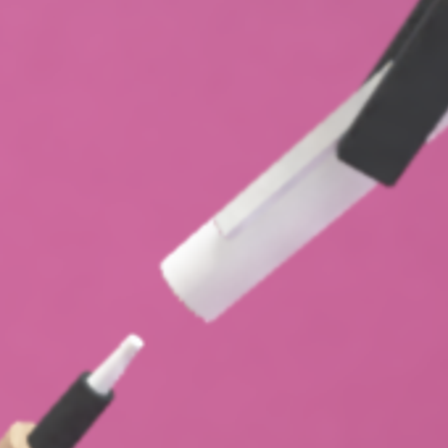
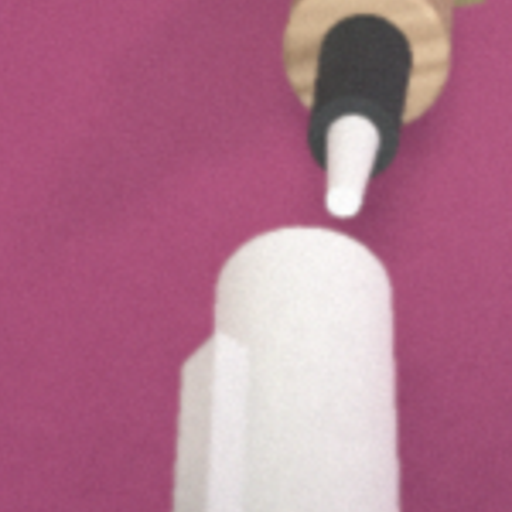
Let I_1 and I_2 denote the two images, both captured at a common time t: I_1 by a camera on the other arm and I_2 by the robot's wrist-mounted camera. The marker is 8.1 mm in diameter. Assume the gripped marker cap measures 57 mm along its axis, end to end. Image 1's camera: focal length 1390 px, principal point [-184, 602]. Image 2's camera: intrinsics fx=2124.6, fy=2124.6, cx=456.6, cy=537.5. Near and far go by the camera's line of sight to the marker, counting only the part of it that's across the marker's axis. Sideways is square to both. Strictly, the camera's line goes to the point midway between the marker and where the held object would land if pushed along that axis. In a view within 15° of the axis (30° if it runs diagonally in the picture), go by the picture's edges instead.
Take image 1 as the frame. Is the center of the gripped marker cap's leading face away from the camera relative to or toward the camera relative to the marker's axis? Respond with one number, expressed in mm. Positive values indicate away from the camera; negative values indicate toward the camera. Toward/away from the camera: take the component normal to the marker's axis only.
-1.8
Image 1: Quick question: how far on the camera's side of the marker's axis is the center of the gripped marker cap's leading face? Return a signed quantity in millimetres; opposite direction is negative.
1.8
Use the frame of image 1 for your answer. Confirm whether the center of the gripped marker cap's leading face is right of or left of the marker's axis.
right
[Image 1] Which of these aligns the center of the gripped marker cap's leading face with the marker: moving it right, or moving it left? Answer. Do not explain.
left
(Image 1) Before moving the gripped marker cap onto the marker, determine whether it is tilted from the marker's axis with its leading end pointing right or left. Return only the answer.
left
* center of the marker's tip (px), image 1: [136, 340]
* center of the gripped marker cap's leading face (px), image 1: [186, 292]
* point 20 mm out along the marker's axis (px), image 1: [213, 249]
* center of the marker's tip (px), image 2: [343, 201]
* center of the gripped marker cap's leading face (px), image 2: [304, 295]
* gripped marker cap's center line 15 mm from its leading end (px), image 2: [302, 439]
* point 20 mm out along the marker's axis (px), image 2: [322, 336]
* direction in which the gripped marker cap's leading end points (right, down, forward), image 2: [-0.04, -0.71, 0.70]
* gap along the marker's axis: 12.6 mm
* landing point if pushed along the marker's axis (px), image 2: [318, 212]
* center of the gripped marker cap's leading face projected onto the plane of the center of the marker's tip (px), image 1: [138, 348]
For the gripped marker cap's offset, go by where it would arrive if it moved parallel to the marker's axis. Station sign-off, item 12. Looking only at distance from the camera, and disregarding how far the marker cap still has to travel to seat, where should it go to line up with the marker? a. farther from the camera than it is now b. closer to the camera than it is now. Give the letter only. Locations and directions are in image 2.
b
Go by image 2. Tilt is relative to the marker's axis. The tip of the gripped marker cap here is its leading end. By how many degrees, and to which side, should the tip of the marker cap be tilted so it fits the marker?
6° to the right
